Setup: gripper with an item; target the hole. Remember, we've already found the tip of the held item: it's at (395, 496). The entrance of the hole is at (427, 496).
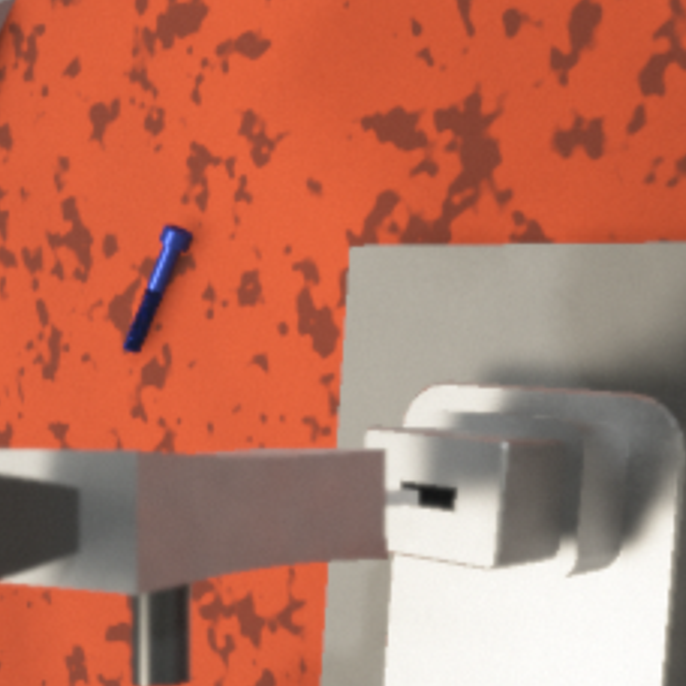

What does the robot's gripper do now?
Twist the item 5° clockwise, as seen from its rear end. Then guide it straight in.
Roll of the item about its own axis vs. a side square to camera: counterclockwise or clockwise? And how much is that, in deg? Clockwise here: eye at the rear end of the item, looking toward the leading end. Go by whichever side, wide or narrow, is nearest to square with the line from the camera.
4° clockwise
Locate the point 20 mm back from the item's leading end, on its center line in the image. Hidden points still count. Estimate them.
(237, 507)
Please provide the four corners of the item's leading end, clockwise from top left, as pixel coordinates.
(370, 488), (420, 489), (420, 504), (370, 503)
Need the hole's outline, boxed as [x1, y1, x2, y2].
[400, 482, 455, 510]
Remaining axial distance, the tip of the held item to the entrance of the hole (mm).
5.2 mm
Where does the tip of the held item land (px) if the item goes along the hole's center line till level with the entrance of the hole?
(427, 494)
